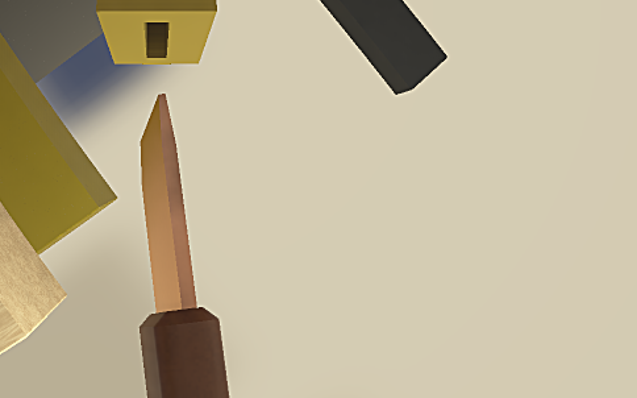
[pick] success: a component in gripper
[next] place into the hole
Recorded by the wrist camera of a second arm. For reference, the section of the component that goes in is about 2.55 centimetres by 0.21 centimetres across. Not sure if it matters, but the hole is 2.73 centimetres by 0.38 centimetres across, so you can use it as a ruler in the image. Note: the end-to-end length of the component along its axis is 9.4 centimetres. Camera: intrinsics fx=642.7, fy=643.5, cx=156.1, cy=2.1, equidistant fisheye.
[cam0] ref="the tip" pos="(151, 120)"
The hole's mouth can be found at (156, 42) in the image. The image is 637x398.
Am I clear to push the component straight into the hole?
No. Swing the component's rear end 6.4° left and 12.3° away from the camera, pivoting on its tip. Turn it 8.4° counterclockwise, as seen from its rear end. Move the component 0.8 mm right. Then push it straight in.
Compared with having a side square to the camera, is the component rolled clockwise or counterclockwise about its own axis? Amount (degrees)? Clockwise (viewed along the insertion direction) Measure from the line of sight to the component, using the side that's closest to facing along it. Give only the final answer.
clockwise, 9.3°
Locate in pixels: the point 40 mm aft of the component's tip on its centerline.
(181, 367)
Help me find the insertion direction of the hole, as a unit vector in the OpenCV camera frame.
[0.00, -0.96, 0.27]
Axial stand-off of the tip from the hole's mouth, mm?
13.0 mm
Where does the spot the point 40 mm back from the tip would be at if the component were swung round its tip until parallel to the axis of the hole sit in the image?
(151, 359)
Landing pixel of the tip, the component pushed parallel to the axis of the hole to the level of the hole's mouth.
(151, 42)
